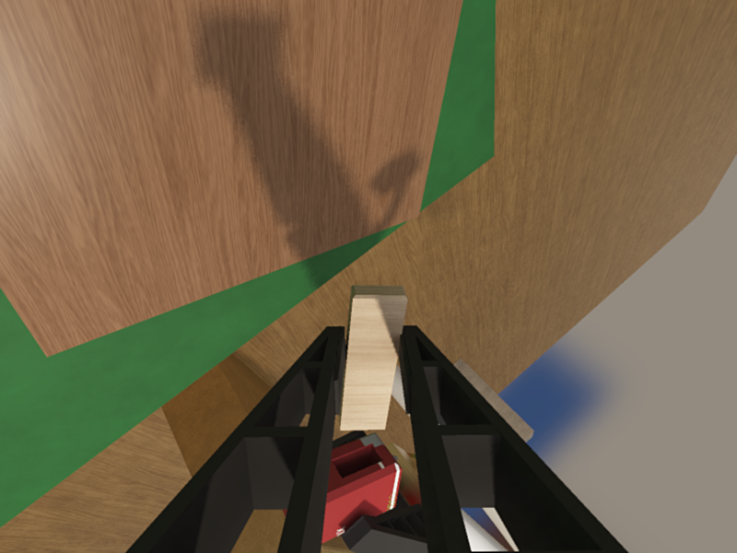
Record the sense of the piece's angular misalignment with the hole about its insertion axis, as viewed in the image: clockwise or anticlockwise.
clockwise
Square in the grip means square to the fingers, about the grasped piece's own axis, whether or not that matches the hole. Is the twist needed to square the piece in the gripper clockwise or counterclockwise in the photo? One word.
clockwise
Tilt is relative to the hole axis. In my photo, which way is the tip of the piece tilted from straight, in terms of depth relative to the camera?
Away from the camera
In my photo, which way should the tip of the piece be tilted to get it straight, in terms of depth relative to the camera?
Toward the camera
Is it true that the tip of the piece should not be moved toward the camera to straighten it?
No
